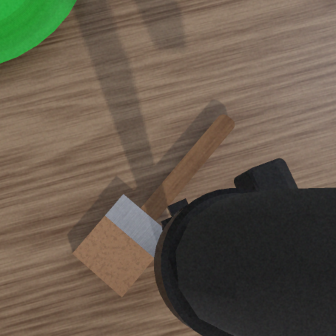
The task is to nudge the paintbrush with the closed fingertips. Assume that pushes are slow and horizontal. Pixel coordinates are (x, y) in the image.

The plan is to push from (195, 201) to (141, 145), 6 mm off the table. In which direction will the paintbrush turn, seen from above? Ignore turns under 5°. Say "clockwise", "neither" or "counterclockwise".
counterclockwise
